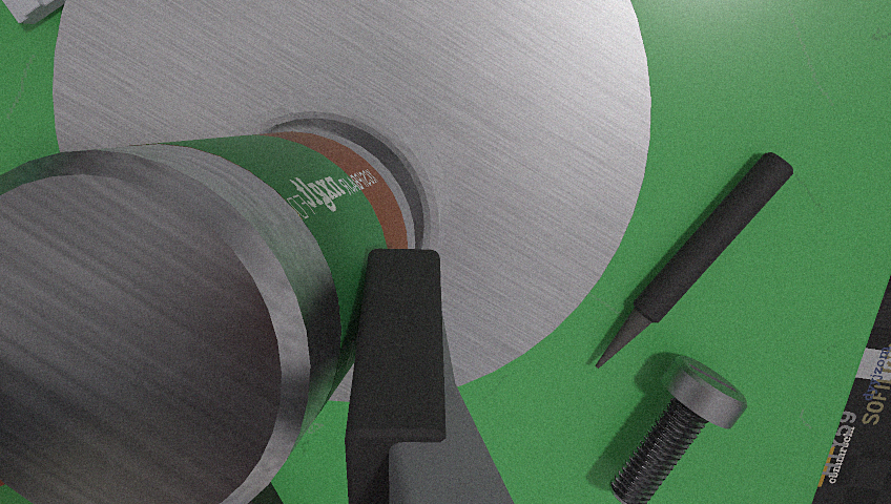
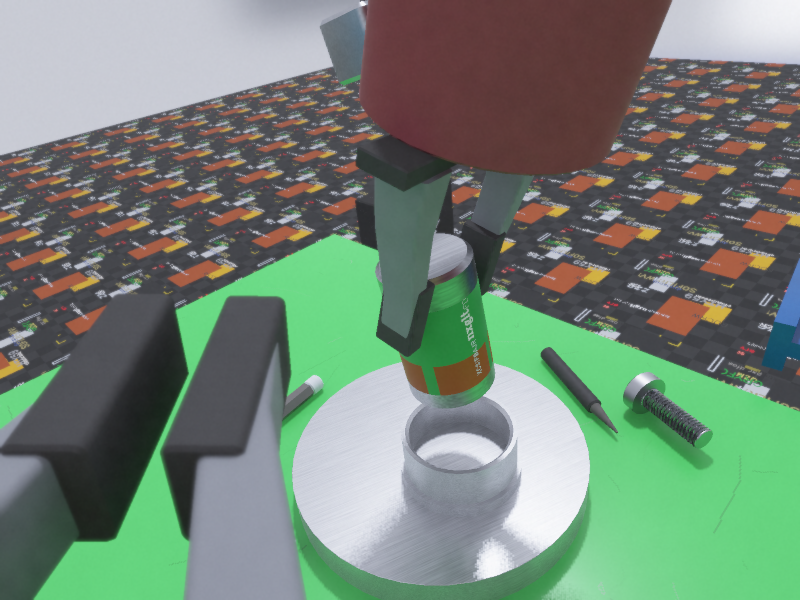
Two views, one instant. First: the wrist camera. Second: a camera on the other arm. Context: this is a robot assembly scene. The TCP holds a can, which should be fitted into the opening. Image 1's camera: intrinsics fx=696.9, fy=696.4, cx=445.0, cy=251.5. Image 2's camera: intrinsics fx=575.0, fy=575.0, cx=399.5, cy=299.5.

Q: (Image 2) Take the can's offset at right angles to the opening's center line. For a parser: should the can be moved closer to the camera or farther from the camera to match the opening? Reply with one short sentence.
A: It should be moved closer to the camera.
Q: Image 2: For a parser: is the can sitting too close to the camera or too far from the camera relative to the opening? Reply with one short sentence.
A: It is too far from the camera.
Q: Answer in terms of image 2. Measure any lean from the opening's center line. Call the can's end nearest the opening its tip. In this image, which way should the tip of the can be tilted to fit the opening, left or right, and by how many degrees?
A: Left, 7 degrees
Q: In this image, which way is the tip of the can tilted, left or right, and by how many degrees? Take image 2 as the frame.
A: Right, 7 degrees
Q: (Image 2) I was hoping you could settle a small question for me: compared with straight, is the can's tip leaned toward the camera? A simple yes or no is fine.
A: No
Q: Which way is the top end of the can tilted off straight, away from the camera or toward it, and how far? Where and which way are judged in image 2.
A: Toward the camera, 3 degrees
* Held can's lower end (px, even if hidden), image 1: [313, 236]
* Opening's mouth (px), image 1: [317, 226]
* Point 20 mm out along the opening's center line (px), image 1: [298, 252]
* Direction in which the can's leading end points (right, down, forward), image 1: [0.12, -0.20, 0.97]
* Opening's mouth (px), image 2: [458, 428]
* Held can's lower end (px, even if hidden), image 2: [452, 379]
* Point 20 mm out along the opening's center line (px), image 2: [456, 395]
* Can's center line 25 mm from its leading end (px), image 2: [442, 336]
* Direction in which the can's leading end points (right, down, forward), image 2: [0.23, 0.80, 0.55]
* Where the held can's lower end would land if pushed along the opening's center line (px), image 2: [455, 420]
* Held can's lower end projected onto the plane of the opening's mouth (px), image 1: [334, 208]
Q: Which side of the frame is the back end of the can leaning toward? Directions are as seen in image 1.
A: Left
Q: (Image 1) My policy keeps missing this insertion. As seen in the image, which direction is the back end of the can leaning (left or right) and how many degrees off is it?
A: Left, 6 degrees
